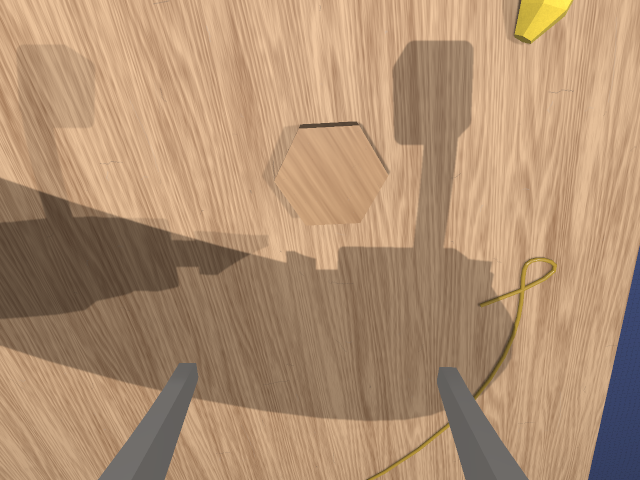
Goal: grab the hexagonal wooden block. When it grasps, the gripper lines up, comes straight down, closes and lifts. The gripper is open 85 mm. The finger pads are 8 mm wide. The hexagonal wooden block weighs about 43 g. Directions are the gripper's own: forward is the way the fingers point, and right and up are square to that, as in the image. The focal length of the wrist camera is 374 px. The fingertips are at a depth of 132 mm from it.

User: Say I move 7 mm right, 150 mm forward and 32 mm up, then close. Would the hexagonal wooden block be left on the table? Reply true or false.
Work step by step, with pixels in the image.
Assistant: Open fingertips: (269, 174) and (393, 176)
Their height above the table: 6 mm
Way in: clear.
The fingers overlap it by 14 mm from their tips.
Width at the pads: 73 mm
Once gripped, the pads press on it head-on.
Weight: about 43 g
Center of mass: (330, 174), 2 mm horizontally from the middle of where it's gripped
The pads can hold that.
Answer: false

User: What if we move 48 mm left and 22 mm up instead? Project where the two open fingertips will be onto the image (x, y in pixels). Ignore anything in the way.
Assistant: (43, 315) and (302, 320)

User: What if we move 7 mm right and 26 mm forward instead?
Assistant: (232, 323) and (436, 327)

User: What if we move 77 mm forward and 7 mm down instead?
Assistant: (241, 277) and (396, 280)

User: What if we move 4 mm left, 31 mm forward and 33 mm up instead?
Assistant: (201, 247) and (418, 250)

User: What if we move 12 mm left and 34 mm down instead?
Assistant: (177, 435) and (395, 438)

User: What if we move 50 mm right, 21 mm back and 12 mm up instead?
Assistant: (343, 394) and (638, 398)

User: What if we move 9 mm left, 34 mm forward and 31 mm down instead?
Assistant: (207, 367) and (388, 370)

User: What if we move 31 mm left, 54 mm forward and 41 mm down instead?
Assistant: (178, 353) and (339, 356)
